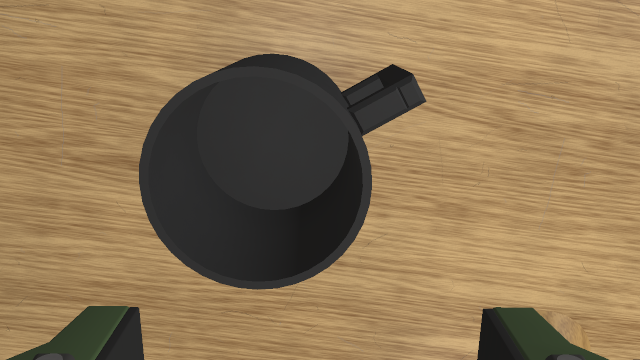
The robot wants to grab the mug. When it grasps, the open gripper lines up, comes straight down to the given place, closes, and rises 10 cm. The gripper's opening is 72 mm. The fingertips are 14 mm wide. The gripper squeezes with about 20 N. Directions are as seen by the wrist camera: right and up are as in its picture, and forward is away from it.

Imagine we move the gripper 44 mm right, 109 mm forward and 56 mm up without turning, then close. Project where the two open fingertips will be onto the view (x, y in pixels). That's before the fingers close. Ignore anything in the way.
[334, 126] and [504, 128]

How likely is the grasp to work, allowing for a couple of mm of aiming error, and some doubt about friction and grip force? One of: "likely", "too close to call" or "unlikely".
too close to call

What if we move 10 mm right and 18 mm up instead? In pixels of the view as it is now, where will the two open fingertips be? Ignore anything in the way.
[187, 251] and [523, 252]

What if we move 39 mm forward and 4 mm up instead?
[189, 280] and [437, 281]
